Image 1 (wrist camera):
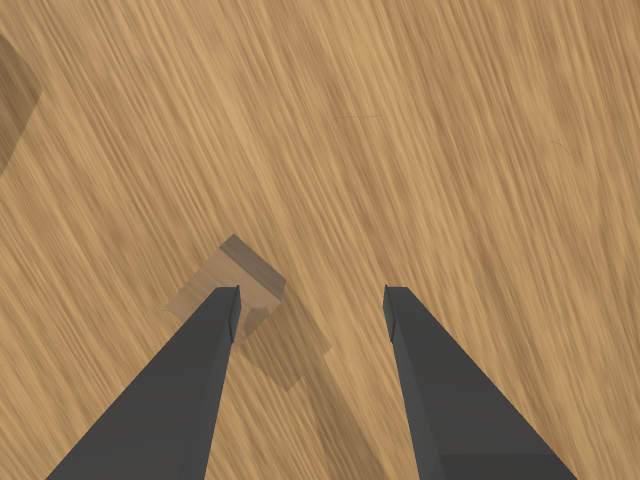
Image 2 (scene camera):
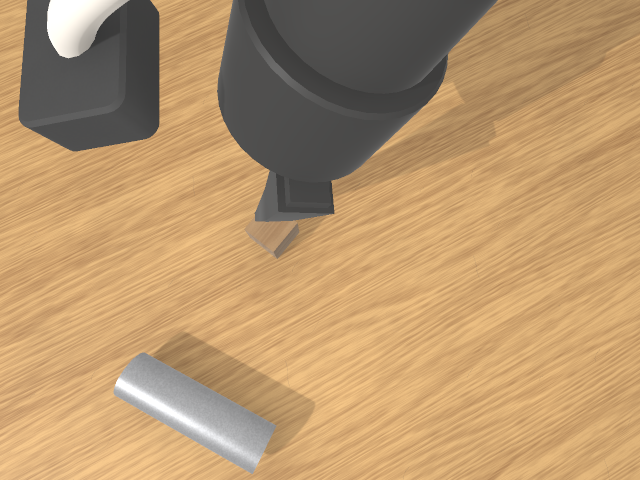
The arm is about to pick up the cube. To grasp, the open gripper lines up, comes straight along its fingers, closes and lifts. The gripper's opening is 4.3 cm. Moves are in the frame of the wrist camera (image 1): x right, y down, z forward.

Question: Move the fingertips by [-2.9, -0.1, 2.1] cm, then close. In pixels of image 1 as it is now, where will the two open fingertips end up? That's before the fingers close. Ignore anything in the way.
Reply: [167, 285] and [290, 285]

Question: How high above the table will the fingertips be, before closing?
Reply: 1.3 cm

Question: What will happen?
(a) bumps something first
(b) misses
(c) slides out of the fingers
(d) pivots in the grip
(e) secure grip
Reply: e

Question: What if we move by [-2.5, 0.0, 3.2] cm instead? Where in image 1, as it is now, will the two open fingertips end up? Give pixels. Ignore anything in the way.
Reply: [190, 284] and [304, 284]

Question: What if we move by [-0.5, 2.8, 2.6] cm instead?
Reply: [240, 363] and [359, 363]
